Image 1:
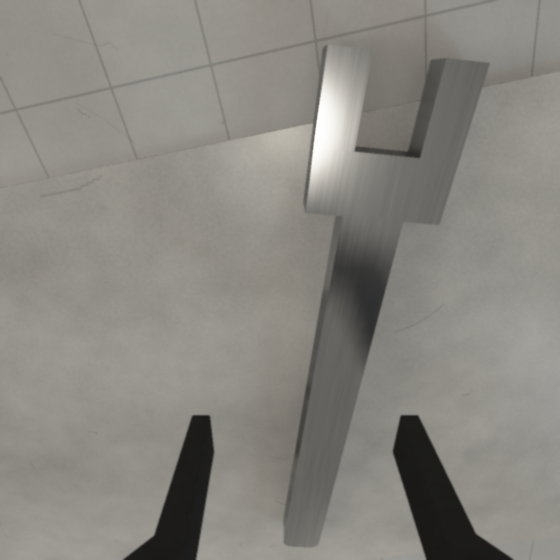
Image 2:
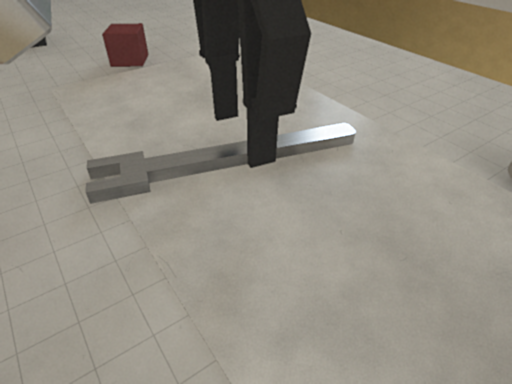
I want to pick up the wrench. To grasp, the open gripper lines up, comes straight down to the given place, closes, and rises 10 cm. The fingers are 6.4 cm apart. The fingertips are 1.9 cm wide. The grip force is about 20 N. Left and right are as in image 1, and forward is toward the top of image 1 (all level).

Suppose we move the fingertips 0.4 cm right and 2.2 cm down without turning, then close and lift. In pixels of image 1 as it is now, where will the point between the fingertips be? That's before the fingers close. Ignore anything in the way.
[309, 387]

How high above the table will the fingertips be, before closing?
0.6 cm

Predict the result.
It's held firmly, and lifts cleanly.
